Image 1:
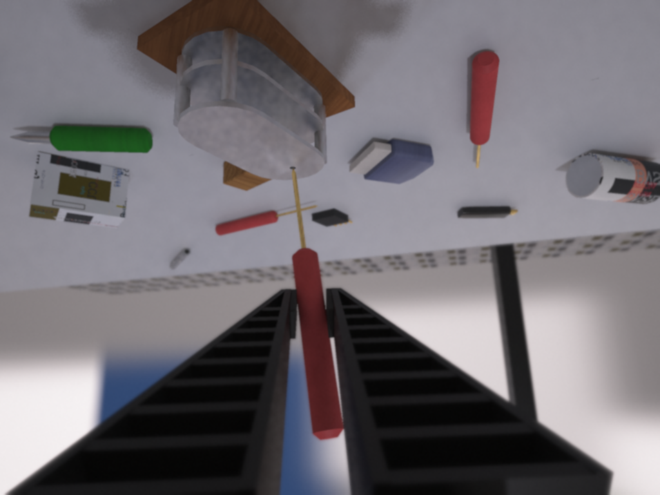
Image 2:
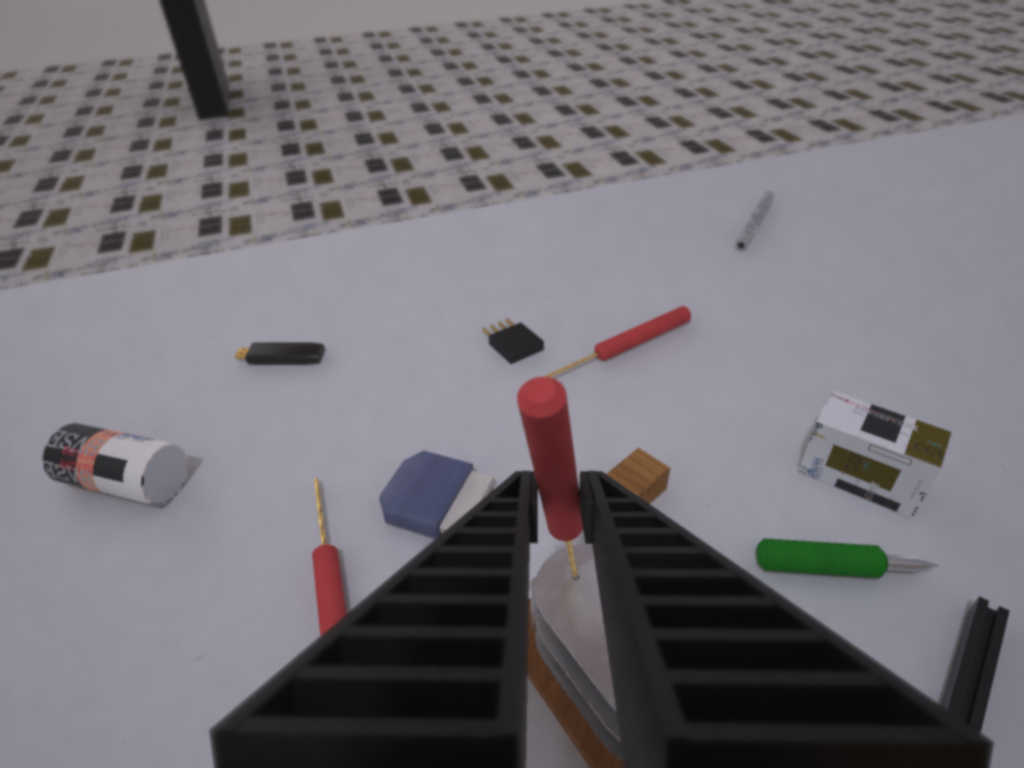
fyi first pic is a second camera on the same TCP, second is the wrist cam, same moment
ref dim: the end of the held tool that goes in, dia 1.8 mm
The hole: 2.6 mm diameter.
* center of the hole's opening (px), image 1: (292, 167)
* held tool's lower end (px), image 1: (293, 168)
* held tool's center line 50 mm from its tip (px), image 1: (307, 278)
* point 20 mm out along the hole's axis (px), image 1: (293, 214)
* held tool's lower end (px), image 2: (575, 577)
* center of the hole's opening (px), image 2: (575, 577)
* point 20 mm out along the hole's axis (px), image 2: (578, 538)
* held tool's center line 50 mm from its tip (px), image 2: (562, 509)
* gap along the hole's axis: 0.2 mm
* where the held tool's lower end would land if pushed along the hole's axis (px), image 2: (575, 577)
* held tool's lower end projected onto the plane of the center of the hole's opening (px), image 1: (293, 167)
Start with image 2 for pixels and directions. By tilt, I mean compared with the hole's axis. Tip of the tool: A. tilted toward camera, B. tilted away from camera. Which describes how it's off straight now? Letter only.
B
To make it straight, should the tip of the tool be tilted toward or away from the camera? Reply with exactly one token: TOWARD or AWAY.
TOWARD
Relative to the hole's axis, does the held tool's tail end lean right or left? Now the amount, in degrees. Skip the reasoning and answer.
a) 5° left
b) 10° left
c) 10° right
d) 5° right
a
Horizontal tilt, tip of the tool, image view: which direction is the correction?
Left
